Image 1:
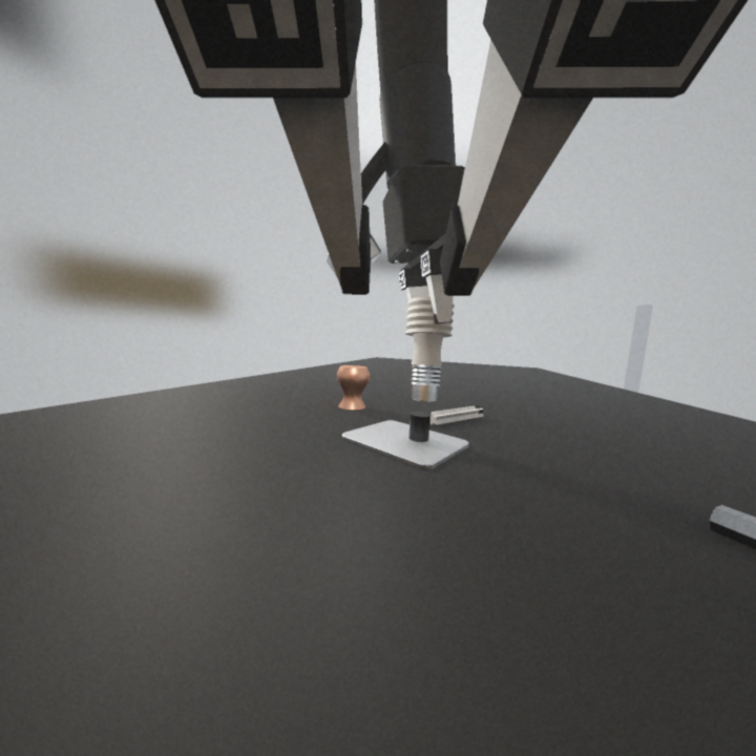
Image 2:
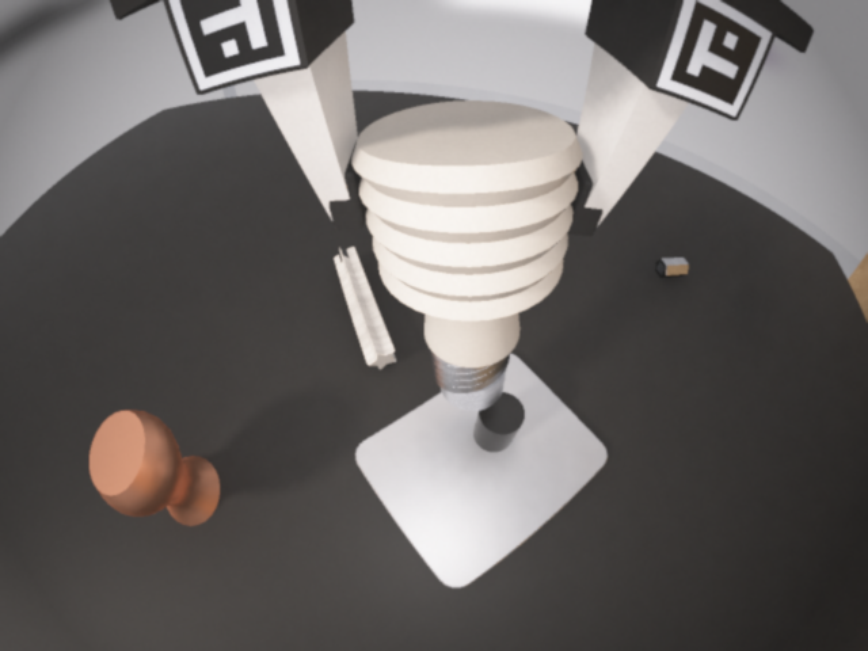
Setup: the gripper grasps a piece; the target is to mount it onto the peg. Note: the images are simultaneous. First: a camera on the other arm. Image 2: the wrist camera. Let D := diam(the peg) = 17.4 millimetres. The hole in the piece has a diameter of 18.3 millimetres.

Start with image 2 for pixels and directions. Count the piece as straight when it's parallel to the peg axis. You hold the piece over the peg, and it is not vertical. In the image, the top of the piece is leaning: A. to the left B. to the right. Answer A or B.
A

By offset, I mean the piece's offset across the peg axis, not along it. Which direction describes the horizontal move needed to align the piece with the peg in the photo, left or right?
Right

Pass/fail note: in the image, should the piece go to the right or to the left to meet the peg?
To the right

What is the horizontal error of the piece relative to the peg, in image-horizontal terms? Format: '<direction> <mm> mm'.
left 13 mm

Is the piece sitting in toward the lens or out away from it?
out

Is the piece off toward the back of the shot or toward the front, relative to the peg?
Toward the back

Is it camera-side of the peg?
No.
